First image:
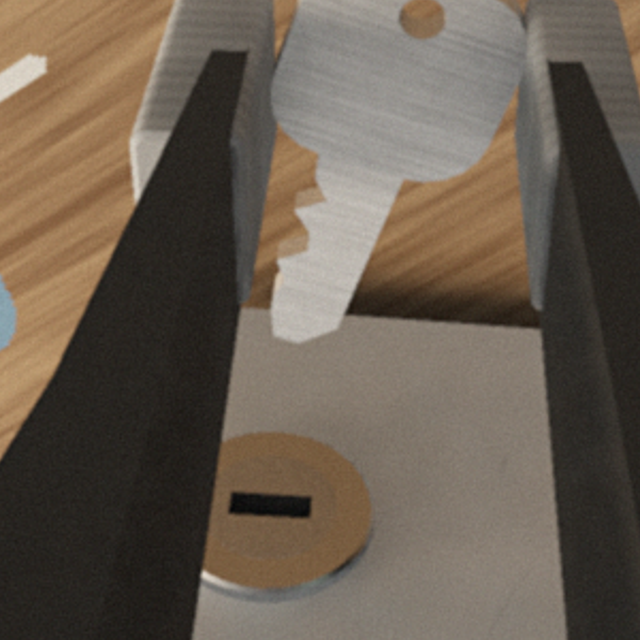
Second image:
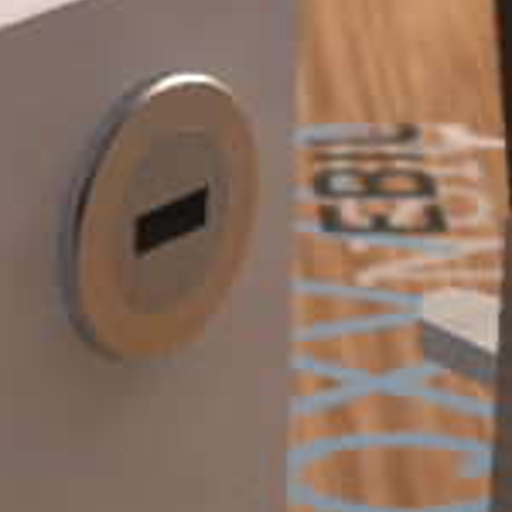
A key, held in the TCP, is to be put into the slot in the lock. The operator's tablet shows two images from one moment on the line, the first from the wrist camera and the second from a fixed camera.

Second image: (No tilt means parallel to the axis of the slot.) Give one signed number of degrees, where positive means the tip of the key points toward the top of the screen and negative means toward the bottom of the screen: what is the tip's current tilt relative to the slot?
7
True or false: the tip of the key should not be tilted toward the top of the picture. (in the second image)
True
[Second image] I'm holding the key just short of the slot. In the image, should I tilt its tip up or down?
Down
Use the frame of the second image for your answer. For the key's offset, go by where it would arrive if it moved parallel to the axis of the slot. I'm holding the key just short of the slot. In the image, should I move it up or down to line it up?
up
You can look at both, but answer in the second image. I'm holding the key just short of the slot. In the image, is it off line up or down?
down
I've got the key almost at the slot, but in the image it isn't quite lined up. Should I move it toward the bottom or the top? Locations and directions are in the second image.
top
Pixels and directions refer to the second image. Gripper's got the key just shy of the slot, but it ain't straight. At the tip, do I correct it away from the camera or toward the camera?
Toward
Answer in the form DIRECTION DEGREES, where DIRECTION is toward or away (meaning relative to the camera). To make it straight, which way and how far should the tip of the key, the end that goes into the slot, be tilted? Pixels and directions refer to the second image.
toward 13
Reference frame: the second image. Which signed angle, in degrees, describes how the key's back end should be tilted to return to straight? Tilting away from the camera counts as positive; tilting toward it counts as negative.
+13°
